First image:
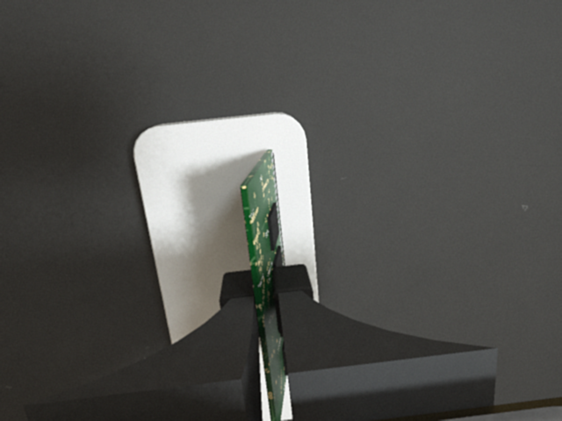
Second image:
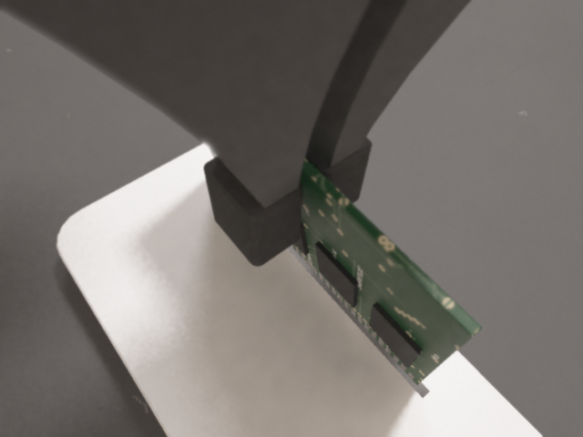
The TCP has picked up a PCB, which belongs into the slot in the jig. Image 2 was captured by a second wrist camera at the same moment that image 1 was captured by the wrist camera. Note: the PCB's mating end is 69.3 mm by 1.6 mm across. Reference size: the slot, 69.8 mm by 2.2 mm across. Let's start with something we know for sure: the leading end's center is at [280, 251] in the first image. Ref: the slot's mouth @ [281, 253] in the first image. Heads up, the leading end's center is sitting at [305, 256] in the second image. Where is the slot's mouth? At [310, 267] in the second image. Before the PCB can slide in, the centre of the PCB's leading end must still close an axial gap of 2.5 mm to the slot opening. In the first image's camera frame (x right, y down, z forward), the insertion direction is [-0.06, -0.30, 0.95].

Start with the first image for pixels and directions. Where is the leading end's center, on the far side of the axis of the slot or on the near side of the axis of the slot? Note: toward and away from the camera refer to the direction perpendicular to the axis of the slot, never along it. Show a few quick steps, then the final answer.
The first image: leading end at [280, 251], slot at [281, 253]
The second image: leading end at [305, 256], slot at [310, 267]
Let g be the gap along the axis, d the offset away from the first image's camera, and s the offset to the right in the first image
s ≈ 0.0 mm
In the first image it looks -0.9 mm out along the axis: 0.4 g + 0.92 d = -0.9
In the second image it looks 2.3 mm out along the axis: 0.46 g - 0.59 d + 0.67 s = 2.3
Solving: g = 2.4 mm, d = -2.0 mm
So: Near side
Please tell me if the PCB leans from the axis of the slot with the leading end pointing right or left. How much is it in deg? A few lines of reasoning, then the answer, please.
Leading end at [280, 251]
30 mm back along its center line: [268, 296]
If it were straight, that would be at [287, 294]
The difference has a component of 18.8 px left
At about 3.72 px/mm, that's 18.8 / 3.72 = 5.1 mm
Its rear end leans asin(5.1 / 30) = 10° that way, so its leading end points right
So: Right, 10 degrees
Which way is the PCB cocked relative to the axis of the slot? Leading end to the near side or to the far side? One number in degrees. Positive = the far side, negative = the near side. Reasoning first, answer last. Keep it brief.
Leading end at [280, 251]
30 mm back along its center line: [268, 296]
If it were straight, that would be at [287, 294]
The difference has a component of 0.2 px to the far side
At about 3.32 px/mm, that's 0.2 / 3.32 = 0.1 mm
Its rear end leans asin(0.1 / 30) = 0° that way
So: 0
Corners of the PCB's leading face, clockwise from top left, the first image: [267, 153], [272, 153], [291, 335], [287, 335]
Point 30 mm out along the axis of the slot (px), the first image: [287, 296]
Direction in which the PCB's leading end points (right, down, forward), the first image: [0.11, -0.32, 0.94]
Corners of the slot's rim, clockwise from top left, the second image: [221, 176], [228, 172], [427, 387], [419, 395]
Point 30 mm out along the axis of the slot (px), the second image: [320, 187]
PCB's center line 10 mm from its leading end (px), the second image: [301, 238]
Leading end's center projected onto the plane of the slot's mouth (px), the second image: [304, 261]
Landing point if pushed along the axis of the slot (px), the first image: [280, 248]
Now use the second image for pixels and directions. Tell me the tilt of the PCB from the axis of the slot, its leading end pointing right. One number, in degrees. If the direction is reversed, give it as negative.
6
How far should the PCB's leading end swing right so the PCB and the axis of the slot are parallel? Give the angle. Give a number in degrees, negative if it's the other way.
-6
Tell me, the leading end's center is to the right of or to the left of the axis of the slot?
Left
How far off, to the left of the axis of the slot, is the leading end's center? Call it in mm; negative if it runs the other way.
1.5
